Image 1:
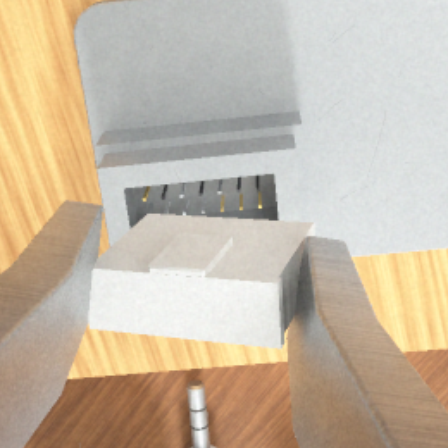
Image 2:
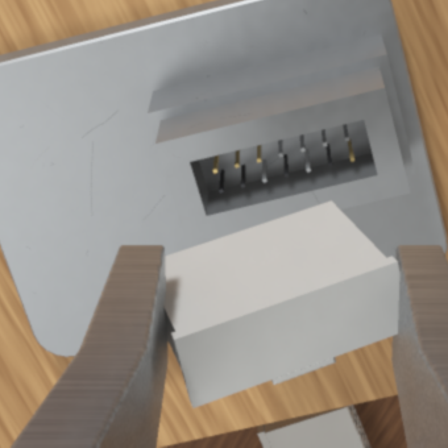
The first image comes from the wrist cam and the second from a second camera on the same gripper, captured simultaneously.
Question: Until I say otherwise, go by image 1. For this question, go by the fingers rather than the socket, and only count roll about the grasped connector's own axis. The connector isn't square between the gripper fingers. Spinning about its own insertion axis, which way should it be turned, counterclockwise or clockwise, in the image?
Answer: clockwise

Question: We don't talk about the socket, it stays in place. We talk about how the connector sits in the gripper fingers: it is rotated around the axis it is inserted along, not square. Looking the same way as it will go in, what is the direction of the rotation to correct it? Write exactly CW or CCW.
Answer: CW

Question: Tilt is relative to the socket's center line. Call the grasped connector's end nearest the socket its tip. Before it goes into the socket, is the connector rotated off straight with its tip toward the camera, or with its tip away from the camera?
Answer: It's rotated with its tip toward the camera.

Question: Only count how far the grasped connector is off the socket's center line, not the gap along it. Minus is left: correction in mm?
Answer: -6.8 mm

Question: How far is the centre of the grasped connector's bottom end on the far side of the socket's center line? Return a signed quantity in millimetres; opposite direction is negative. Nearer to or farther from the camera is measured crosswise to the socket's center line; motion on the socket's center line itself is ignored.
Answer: -3.5

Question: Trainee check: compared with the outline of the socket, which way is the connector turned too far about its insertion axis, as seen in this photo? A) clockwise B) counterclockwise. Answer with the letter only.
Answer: A

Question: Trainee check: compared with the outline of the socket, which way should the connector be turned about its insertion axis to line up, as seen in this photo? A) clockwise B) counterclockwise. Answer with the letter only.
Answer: B
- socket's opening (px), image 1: [201, 205]
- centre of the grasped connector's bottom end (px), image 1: [230, 244]
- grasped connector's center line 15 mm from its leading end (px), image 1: [203, 277]
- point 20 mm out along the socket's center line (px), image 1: [195, 239]
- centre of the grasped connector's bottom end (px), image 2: [245, 260]
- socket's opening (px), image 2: [283, 168]
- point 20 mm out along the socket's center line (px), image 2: [285, 216]
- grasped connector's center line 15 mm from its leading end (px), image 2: [272, 299]
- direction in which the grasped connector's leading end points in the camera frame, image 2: [-0.29, -0.27, 0.92]
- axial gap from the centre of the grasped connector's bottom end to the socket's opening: 28.7 mm
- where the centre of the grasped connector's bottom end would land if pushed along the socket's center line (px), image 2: [247, 186]
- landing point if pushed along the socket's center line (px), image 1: [234, 194]

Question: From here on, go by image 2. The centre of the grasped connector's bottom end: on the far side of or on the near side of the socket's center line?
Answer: far side

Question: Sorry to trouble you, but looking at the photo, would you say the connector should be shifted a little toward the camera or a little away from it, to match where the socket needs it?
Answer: toward
